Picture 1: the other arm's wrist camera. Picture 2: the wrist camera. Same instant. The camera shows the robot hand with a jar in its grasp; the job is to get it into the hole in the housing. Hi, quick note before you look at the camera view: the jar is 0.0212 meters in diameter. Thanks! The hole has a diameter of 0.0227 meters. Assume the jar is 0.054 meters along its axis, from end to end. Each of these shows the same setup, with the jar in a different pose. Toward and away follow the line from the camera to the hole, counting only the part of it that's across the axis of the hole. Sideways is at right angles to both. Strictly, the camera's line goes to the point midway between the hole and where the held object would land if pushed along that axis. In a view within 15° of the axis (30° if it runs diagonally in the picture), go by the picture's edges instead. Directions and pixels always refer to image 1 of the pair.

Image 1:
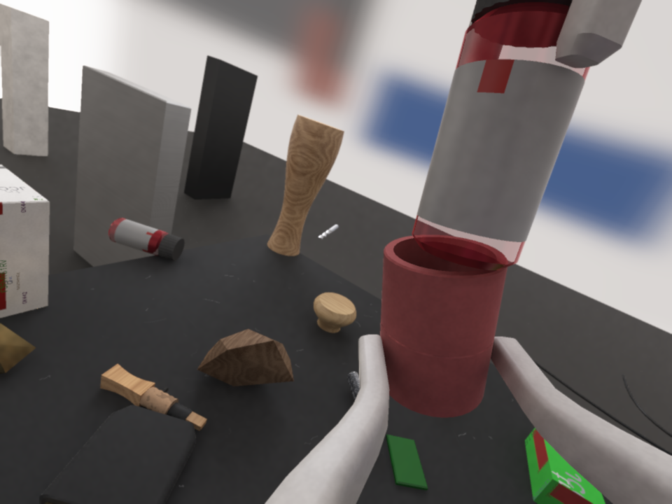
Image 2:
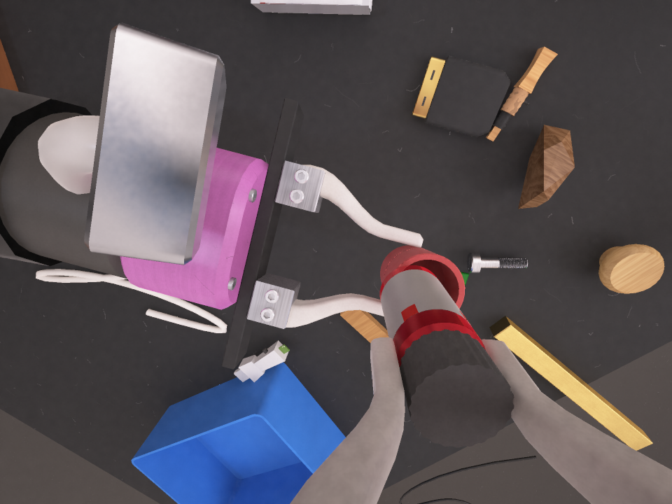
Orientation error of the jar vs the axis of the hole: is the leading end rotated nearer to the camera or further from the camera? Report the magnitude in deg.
Nearer, 7 degrees

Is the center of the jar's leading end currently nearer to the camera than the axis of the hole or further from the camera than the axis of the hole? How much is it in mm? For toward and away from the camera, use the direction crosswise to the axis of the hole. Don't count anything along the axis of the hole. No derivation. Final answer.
Nearer, 5.8 mm
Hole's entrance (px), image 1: (442, 251)
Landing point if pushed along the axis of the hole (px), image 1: (458, 262)
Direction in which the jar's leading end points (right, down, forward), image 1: [-0.19, 0.94, 0.28]

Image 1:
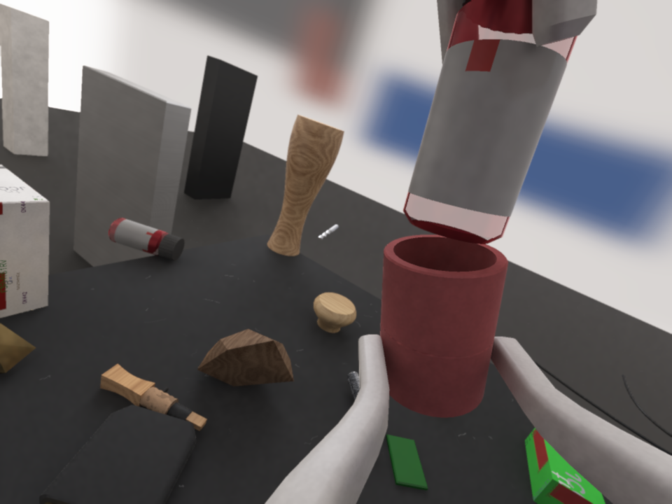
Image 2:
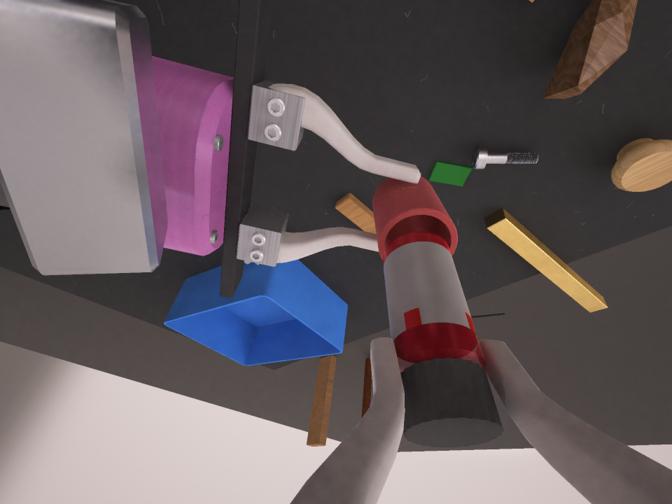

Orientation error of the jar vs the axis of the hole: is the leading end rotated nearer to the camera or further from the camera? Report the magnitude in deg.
Nearer, 7 degrees

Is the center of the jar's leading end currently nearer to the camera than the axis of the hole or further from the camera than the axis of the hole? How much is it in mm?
Nearer, 2.0 mm
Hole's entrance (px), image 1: (442, 251)
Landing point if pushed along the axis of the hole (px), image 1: (445, 255)
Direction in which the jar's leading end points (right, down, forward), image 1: [-0.21, 0.94, 0.28]
